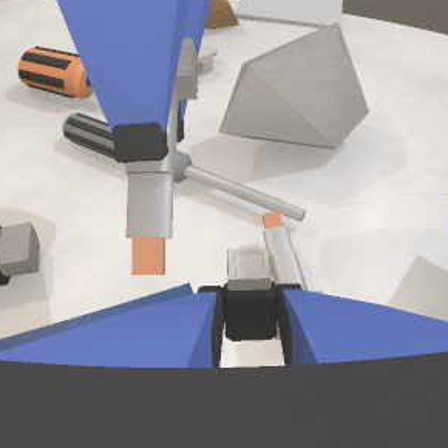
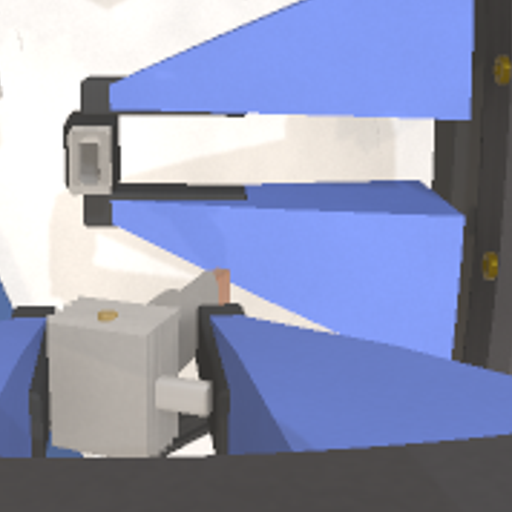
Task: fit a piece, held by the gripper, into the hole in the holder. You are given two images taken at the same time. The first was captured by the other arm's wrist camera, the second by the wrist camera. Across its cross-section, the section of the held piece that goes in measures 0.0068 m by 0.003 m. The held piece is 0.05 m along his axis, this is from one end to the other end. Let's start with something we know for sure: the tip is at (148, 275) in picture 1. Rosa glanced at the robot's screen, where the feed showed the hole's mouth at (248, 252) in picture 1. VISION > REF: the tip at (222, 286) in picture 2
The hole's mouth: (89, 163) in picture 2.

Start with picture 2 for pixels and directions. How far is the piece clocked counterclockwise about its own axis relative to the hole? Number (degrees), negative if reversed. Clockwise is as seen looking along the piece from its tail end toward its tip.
0.0
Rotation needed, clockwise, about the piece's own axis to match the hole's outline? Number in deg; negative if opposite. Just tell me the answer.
0.0
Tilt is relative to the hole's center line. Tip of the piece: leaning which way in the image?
Right
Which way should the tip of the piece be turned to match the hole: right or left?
Left
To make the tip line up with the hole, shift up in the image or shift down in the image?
up
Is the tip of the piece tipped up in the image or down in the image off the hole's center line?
down
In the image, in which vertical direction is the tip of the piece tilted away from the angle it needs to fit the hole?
Down
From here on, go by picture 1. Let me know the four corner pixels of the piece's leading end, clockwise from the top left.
(131, 274), (134, 274), (165, 275), (163, 275)
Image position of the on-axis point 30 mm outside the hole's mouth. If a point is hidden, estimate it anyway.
(244, 134)
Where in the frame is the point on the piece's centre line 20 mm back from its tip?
(150, 180)
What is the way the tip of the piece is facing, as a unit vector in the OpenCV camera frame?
[0.00, 0.99, -0.12]
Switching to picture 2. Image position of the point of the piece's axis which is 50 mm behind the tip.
(97, 393)
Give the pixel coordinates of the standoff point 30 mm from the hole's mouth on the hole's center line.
(80, 201)
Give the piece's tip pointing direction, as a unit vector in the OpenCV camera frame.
[0.38, -0.14, 0.91]
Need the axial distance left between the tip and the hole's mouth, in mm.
4 mm
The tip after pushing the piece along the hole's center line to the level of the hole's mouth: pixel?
(219, 279)
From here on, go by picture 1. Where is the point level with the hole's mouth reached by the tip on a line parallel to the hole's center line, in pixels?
(150, 293)
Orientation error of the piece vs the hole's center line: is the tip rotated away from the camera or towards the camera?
towards
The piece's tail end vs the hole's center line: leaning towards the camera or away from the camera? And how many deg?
away, 23.3 degrees
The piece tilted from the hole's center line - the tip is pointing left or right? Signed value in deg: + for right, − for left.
-4.3
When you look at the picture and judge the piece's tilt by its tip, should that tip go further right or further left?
The tip should go further right.
